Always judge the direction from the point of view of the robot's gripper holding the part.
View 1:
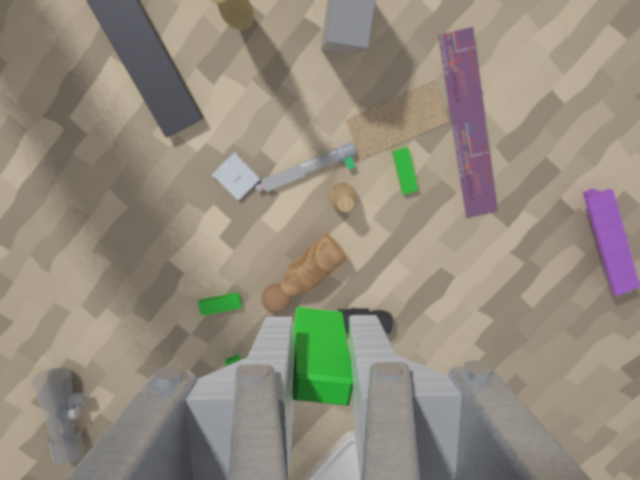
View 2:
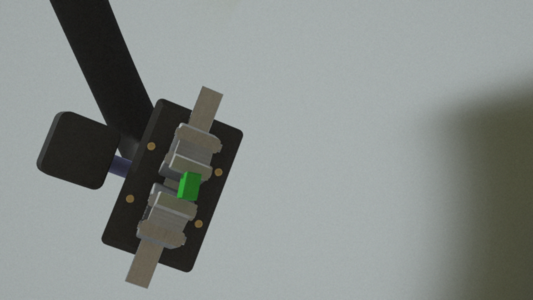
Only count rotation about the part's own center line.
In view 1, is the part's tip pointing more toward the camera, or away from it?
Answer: away

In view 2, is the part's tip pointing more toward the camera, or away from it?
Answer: toward

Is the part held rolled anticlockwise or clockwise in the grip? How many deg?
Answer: 9.5 degrees clockwise
